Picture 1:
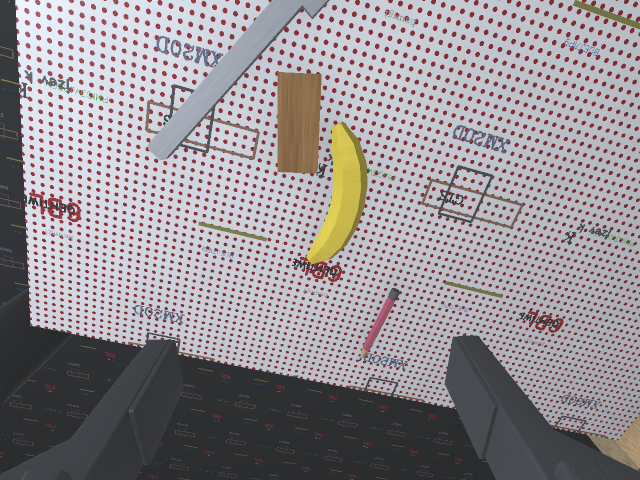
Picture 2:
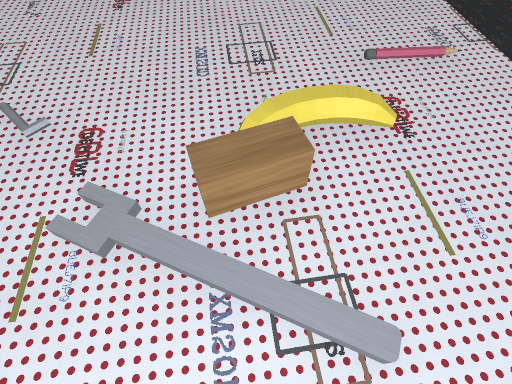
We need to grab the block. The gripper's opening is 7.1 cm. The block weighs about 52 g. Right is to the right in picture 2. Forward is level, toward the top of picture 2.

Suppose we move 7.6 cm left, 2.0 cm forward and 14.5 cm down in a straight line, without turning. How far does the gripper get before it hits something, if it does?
All the way
